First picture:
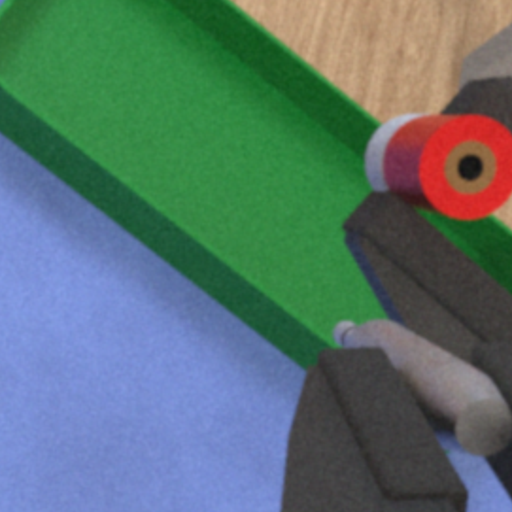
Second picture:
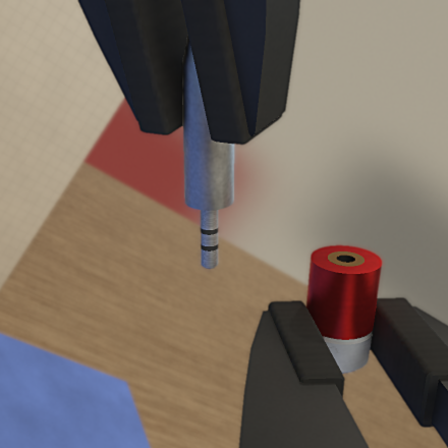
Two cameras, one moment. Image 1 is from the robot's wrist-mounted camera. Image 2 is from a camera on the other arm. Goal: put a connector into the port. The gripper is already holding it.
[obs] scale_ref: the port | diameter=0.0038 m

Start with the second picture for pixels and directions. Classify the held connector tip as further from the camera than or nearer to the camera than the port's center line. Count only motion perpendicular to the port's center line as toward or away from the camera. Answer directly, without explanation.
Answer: nearer
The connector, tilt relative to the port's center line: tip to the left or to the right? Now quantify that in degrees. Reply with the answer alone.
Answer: 1° right
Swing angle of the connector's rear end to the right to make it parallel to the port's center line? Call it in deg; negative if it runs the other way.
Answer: 1
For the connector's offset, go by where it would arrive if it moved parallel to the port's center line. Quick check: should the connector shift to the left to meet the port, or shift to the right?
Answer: It should shift to the right.
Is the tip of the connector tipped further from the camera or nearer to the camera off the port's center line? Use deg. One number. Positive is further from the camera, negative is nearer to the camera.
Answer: 2
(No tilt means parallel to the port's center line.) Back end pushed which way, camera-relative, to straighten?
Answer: Away from the camera.
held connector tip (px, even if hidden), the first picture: (344, 332)
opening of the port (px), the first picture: (470, 167)
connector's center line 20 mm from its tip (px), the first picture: (394, 366)
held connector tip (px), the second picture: (209, 266)
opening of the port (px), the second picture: (345, 258)
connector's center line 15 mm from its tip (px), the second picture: (209, 196)
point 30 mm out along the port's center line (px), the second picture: (363, 111)
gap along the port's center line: 0.2 mm
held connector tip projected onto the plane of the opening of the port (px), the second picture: (209, 267)
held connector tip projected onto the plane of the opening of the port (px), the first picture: (343, 332)
